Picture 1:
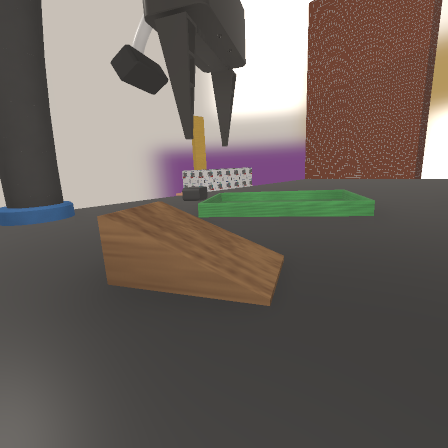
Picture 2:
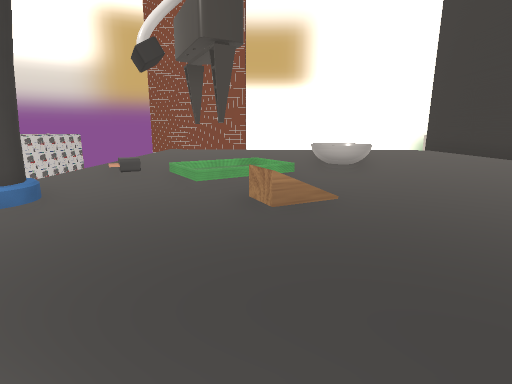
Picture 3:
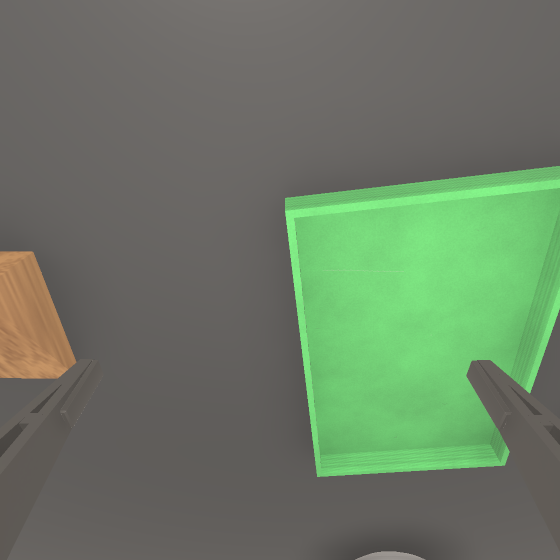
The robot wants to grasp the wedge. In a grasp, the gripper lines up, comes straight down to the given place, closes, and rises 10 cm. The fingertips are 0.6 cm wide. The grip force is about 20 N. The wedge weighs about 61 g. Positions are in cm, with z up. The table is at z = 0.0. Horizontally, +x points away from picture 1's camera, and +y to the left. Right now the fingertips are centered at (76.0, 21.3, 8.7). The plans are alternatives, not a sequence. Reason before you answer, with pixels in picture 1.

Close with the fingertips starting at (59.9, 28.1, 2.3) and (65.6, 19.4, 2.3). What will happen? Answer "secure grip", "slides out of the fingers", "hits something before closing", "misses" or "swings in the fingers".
Open fingertips: (82, 238) and (230, 214)
Their height above the table: 2.3 cm
Way in: clear.
The fingers overlap it by 1.5 cm from their tips.
They meet a corner or a slope.
That's too steep for friction to hold.
Answer: slides out of the fingers

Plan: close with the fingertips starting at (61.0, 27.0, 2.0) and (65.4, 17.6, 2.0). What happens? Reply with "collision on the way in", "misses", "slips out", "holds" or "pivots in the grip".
Open fingertips: (111, 236) and (254, 216)
Their height above the table: 2.0 cm
Way in: clear.
The fingers overlap it by 1.7 cm from their tips.
They meet a corner or a slope.
That's too steep for friction to hold.
Answer: slips out

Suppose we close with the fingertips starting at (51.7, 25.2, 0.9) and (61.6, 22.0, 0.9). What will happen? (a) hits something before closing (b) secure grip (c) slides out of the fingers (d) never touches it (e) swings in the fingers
Open fingertips: (32, 363) and (193, 246)
Their height above the table: 0.9 cm
Way in: a finger hits the wedge at (190, 219).
Answer: a
